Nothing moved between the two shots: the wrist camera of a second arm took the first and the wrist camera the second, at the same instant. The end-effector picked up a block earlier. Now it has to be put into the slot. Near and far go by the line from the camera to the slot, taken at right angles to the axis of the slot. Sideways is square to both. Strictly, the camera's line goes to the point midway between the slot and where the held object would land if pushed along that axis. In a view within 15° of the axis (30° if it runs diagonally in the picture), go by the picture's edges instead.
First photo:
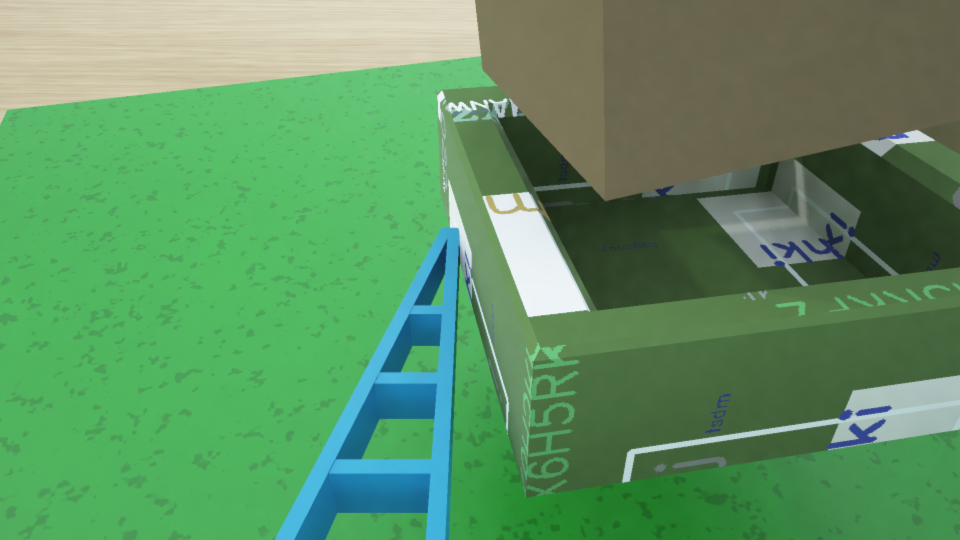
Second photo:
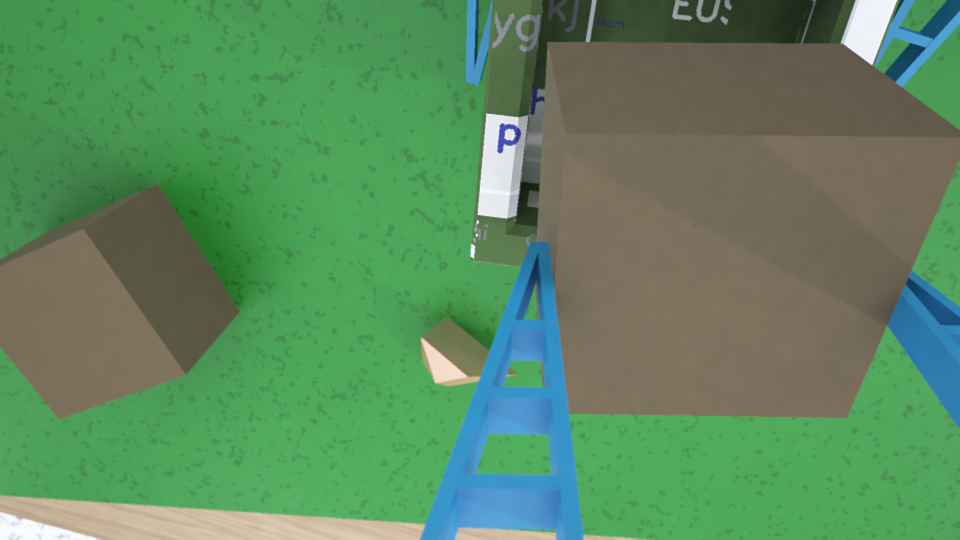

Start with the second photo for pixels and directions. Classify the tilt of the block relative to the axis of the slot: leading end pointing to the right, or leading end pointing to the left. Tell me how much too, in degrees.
4 degrees left
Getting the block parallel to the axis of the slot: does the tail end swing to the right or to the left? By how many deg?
4 degrees left
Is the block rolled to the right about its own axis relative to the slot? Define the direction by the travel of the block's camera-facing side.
no
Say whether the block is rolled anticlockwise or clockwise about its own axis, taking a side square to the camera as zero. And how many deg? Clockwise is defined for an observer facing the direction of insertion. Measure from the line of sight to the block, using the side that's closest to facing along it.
29 degrees clockwise
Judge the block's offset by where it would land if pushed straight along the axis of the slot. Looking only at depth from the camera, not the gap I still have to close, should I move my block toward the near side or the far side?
Toward the near side.
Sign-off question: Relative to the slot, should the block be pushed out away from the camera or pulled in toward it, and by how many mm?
In toward the camera, 6 mm
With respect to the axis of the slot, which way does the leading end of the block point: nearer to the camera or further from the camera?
nearer
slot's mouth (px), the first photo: (721, 164)
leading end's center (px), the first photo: (701, 85)
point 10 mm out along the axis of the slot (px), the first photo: (735, 99)
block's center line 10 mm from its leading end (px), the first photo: (706, 15)
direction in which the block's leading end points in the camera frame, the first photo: [0.11, 0.83, 0.55]
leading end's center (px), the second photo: (671, 174)
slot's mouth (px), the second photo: (662, 127)
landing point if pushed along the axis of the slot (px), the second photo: (666, 155)
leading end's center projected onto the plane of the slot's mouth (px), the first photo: (689, 148)
